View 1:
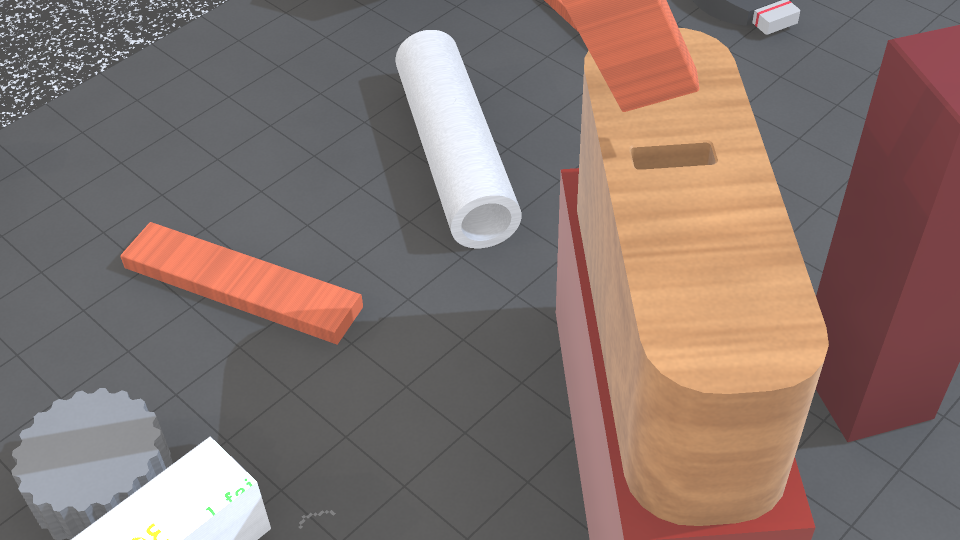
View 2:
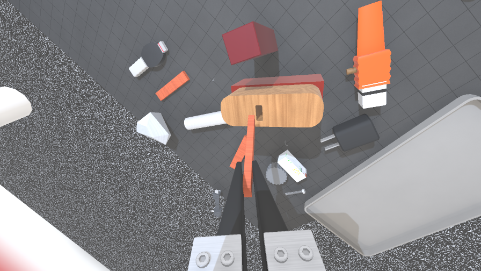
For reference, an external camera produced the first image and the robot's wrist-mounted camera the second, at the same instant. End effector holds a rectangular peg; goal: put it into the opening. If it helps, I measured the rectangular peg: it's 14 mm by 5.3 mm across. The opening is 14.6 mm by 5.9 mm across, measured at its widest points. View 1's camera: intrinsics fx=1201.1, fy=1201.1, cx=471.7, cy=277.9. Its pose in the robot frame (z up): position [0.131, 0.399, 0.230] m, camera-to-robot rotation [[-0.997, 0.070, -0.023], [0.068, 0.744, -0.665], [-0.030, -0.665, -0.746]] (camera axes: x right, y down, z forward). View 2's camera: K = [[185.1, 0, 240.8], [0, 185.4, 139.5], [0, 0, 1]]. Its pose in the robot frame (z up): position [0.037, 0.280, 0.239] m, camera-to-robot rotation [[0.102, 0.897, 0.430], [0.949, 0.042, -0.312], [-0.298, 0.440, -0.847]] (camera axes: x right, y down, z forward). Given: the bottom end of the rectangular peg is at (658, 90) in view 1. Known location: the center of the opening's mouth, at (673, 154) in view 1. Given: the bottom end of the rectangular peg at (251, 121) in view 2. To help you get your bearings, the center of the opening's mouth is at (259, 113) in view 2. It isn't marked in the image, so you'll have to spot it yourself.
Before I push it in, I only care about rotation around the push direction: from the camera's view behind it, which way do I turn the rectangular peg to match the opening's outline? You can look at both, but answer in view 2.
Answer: Counterclockwise
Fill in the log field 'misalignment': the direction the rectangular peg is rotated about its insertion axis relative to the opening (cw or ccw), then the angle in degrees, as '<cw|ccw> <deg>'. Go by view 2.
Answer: cw 5
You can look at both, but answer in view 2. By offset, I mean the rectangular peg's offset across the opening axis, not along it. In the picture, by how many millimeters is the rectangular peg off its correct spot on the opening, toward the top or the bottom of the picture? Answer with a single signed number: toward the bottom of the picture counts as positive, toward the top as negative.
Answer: +3.3 mm
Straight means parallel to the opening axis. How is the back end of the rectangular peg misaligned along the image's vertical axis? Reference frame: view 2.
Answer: Tilted down
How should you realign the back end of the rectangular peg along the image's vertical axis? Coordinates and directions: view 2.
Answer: Tilt it up
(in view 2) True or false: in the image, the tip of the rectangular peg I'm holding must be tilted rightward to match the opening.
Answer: True
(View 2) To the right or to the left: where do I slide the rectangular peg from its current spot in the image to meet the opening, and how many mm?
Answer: To the right, 3.6 mm
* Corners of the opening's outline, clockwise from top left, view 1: (630, 146), (710, 140), (716, 163), (635, 168)
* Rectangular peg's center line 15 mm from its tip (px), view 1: (632, 36)
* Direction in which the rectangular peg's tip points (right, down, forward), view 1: [0.41, 0.46, 0.79]
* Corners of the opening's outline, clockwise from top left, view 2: (255, 105), (261, 105), (262, 121), (256, 121)
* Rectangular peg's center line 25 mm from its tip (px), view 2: (250, 143)
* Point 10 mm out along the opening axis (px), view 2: (256, 117)
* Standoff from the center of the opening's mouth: 11.8 mm
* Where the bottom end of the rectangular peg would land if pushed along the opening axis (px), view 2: (255, 116)
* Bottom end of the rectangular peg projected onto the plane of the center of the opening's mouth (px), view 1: (653, 141)
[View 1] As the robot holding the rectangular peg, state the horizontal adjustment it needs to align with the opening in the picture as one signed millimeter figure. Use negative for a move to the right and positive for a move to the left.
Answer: -3.8 mm
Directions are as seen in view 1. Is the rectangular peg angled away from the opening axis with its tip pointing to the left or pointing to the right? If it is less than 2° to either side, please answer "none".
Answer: Right
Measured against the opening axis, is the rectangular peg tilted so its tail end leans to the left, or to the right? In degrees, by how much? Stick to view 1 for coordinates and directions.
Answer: 20° left
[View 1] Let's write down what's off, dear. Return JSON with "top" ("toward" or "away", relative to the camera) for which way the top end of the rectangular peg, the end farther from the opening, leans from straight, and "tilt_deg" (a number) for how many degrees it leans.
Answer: {"top": "toward", "tilt_deg": 15}
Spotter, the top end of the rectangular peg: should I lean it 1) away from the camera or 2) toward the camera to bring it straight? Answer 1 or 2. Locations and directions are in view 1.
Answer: 1
